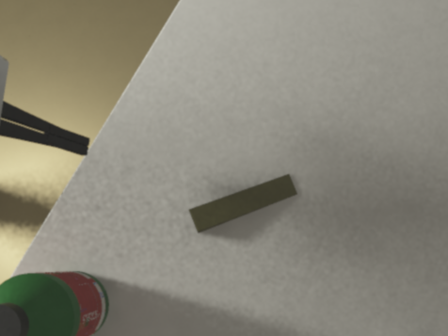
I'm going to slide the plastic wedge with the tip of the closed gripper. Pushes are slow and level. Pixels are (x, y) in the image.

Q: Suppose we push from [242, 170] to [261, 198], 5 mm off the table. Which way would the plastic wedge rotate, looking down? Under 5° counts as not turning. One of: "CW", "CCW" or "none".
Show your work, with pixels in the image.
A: In the image, it goes mostly down.
The center of mass is at [230, 207].
The push's line passes right of the center of mass.
Pushing down, right of the center of mass, turns it clockwise.
Answer: CW
